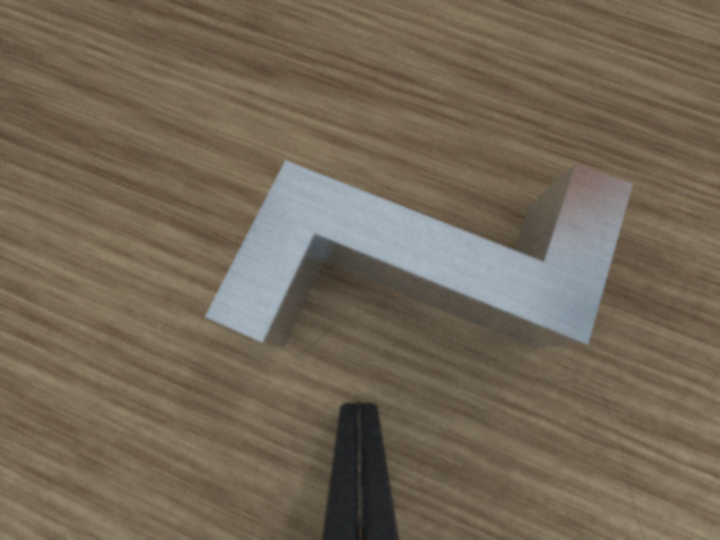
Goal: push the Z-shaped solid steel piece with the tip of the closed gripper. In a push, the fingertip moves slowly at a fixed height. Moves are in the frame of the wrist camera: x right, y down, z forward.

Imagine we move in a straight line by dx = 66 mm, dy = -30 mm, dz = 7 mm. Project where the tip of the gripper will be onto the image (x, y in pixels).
[564, 305]

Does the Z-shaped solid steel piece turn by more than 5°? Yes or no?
Yes
